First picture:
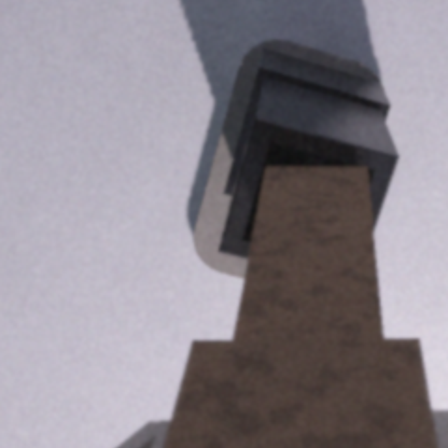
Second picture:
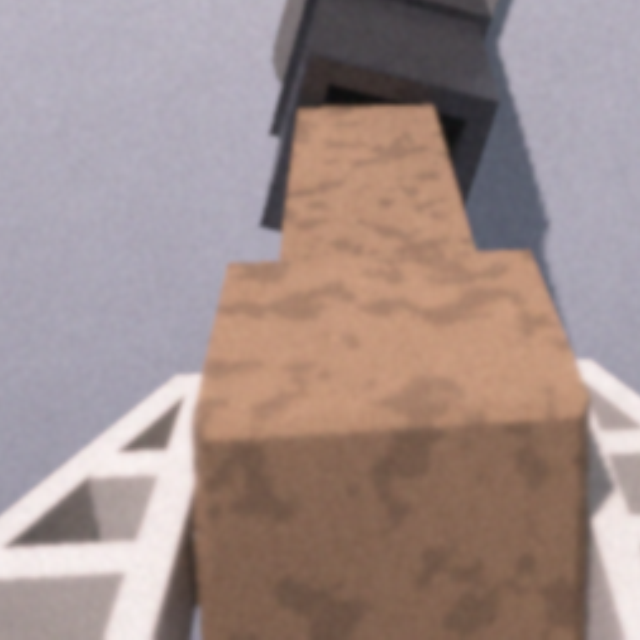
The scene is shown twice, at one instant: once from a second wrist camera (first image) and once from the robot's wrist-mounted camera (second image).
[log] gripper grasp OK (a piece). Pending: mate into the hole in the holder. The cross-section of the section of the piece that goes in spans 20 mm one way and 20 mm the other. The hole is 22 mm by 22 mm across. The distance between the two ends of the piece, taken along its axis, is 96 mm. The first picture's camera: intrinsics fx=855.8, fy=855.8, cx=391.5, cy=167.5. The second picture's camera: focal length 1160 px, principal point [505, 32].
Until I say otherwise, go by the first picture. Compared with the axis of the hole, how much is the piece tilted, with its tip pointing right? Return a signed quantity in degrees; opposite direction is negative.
2

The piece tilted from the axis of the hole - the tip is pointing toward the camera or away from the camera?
toward

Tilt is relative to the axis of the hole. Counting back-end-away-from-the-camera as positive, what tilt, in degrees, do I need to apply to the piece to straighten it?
-5 degrees

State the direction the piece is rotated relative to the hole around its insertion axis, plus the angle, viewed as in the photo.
counterclockwise, 16°

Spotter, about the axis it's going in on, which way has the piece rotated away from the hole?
Counterclockwise

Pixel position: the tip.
[317, 212]

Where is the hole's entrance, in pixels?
[308, 205]

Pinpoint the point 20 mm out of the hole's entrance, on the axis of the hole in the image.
[309, 241]

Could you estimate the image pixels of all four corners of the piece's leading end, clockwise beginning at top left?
[266, 166], [367, 166], [365, 256], [268, 256]

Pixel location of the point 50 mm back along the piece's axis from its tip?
[311, 353]

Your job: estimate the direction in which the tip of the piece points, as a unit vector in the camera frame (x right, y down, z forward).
[-0.06, -0.37, 0.93]

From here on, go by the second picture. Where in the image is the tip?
[366, 169]

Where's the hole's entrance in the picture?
[378, 165]

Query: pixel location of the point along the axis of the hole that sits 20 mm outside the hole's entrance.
[378, 223]

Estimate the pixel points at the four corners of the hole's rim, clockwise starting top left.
[328, 82], [467, 119], [426, 244], [290, 211]

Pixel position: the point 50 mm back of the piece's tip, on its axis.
[377, 313]

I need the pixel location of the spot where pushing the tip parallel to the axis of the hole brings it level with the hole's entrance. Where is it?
[367, 162]

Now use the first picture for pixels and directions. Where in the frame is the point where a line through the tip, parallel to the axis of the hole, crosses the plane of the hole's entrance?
[316, 207]
